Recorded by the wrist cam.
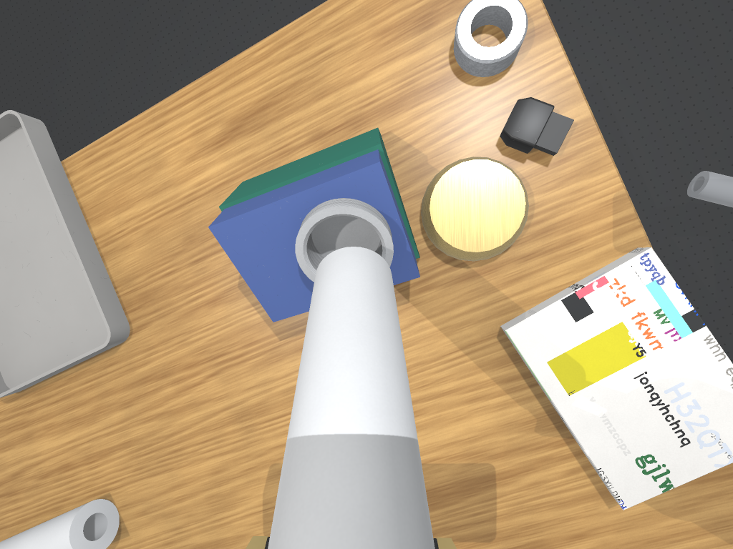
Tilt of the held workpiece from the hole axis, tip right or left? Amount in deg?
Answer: 1° left

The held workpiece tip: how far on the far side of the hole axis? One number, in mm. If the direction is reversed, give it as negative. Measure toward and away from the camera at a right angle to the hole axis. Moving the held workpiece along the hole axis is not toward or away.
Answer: 8.3

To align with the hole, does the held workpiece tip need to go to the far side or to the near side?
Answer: Near side

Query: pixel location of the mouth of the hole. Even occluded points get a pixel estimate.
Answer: [344, 252]

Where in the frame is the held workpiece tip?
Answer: [353, 280]

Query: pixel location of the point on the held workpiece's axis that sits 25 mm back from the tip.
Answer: [353, 313]

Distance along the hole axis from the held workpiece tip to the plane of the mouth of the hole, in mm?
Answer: 11.4 mm
